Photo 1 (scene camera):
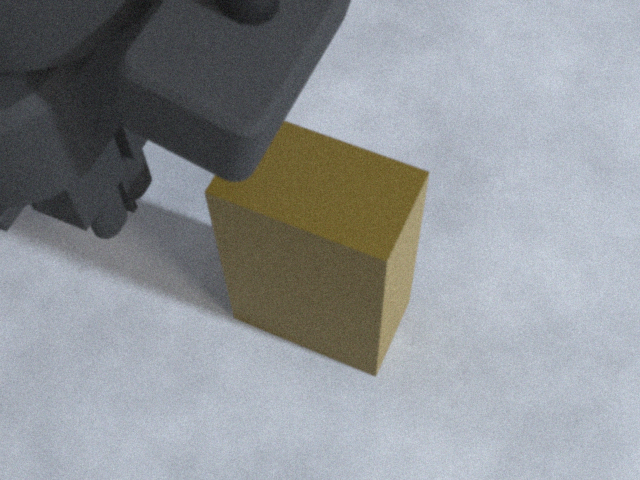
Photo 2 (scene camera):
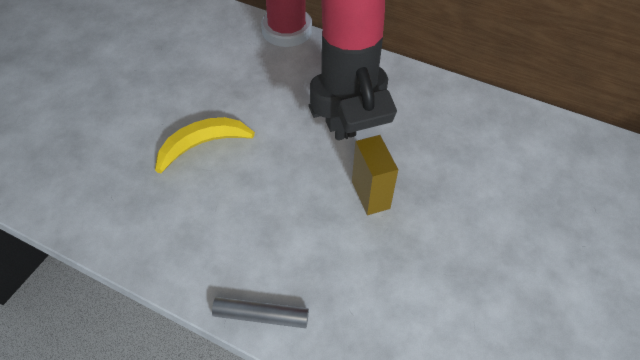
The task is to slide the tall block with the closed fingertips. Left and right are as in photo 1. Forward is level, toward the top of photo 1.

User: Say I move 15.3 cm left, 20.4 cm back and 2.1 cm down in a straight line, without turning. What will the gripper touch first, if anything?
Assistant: Nothing
